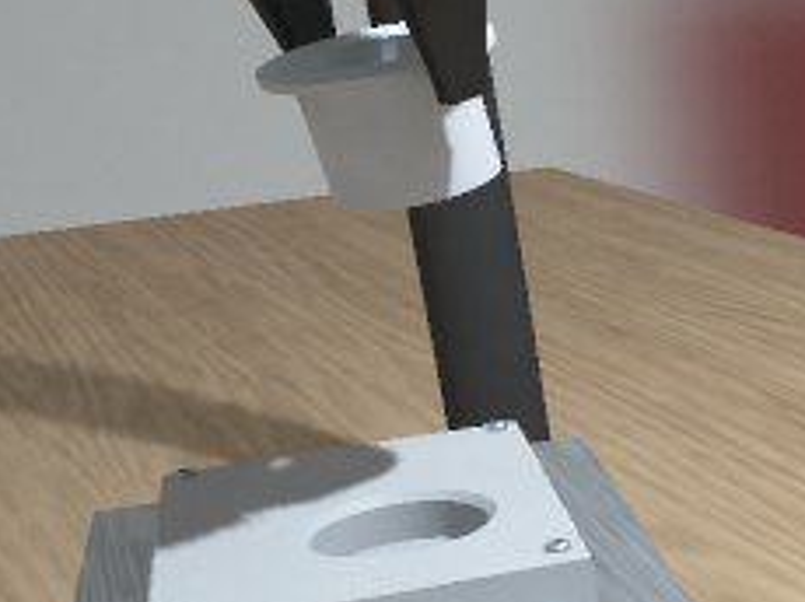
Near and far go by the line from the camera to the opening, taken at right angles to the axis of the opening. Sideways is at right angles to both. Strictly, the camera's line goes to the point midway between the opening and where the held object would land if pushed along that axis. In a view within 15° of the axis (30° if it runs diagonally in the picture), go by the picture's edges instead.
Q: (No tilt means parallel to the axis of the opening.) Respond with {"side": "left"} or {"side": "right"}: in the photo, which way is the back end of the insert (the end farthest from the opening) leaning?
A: {"side": "left"}
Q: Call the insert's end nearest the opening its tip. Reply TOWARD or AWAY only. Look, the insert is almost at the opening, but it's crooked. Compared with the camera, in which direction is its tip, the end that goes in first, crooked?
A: AWAY
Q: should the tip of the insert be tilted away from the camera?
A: no
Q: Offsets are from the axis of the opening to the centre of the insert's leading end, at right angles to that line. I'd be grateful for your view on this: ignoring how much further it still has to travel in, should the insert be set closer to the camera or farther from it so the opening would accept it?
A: closer
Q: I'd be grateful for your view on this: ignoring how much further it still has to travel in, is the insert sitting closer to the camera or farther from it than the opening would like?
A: farther
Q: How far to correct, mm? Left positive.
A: 16 mm
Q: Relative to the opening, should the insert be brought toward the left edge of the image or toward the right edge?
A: It should be brought toward the left edge.
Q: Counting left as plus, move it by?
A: 16 mm
